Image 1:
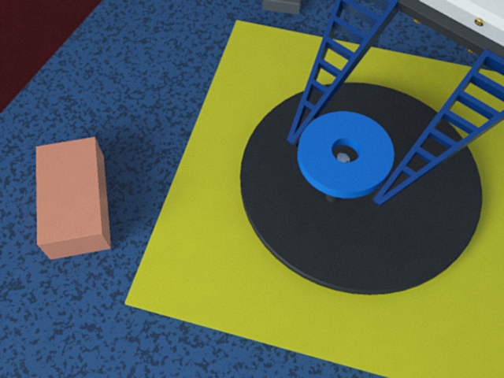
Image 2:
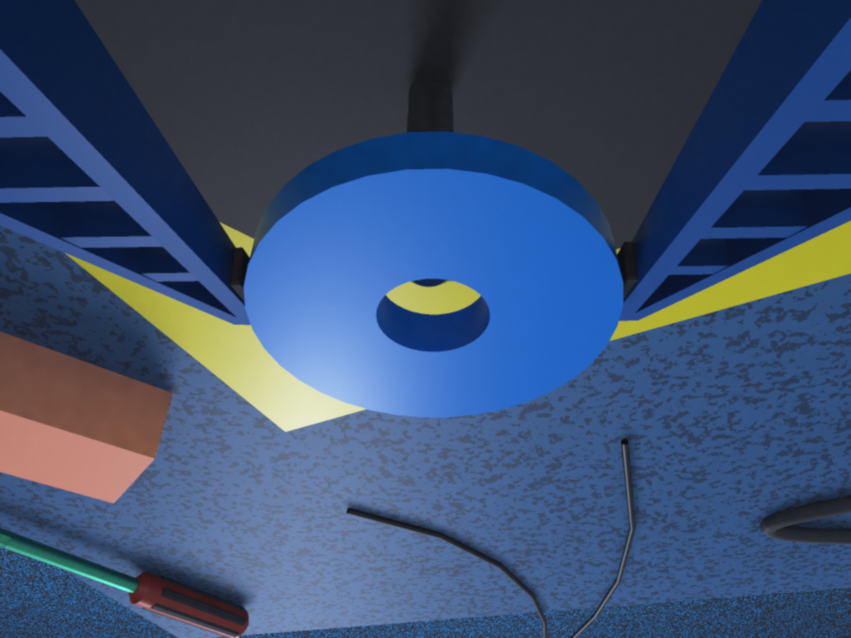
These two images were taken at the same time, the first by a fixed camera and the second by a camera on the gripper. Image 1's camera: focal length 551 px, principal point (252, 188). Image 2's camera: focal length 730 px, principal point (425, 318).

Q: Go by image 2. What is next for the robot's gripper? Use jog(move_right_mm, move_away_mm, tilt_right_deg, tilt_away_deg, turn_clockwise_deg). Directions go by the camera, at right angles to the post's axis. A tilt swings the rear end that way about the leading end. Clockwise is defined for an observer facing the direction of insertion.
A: jog(-0.7, 0.2, 0, 0, 0)
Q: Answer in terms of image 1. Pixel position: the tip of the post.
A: (342, 157)
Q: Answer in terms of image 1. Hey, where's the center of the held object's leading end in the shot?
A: (344, 157)
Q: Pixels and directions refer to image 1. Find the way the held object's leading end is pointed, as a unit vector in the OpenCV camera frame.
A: [0.01, 0.48, 0.88]
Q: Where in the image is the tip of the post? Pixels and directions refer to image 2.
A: (428, 272)
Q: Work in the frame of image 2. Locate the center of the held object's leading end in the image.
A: (433, 279)
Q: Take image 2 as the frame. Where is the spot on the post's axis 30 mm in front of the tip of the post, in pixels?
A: (426, 468)
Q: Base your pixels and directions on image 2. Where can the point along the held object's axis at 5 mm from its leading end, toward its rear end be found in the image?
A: (433, 307)
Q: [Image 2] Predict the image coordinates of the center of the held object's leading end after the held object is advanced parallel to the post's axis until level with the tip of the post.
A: (433, 272)
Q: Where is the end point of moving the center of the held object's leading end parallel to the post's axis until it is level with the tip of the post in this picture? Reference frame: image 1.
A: (343, 158)
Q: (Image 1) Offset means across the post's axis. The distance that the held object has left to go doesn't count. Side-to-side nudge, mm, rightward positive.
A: -1 mm
